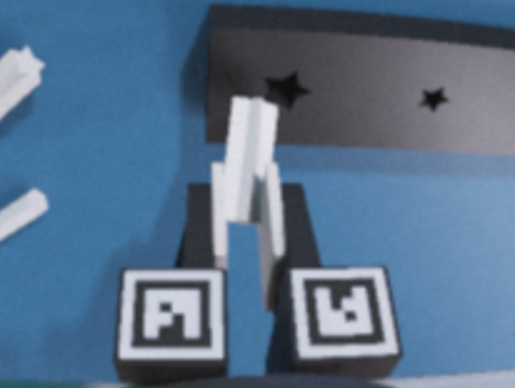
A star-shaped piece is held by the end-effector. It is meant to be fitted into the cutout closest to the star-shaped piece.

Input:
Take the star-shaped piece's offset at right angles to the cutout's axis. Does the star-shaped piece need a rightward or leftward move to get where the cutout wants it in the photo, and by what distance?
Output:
Rightward, 7.3 mm

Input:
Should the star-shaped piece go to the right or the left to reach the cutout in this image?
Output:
The right

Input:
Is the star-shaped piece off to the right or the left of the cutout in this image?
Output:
The left

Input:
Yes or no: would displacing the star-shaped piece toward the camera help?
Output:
No

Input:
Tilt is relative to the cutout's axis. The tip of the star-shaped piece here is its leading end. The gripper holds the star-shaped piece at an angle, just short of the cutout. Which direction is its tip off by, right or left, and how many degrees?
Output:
Right, 13 degrees

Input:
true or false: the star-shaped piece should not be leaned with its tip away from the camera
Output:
false
